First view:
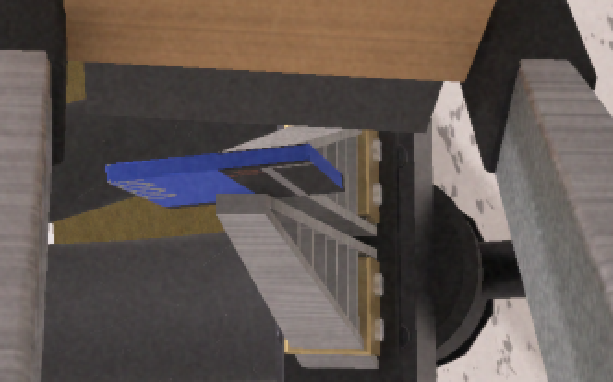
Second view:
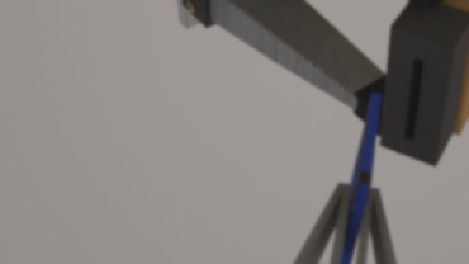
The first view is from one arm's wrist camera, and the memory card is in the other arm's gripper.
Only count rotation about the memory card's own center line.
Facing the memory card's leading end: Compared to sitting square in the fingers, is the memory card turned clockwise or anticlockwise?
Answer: anticlockwise
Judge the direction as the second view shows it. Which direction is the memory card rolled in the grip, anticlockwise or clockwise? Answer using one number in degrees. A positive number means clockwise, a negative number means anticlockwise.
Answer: 5
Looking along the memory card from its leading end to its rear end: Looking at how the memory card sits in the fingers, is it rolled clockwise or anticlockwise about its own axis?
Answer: anticlockwise
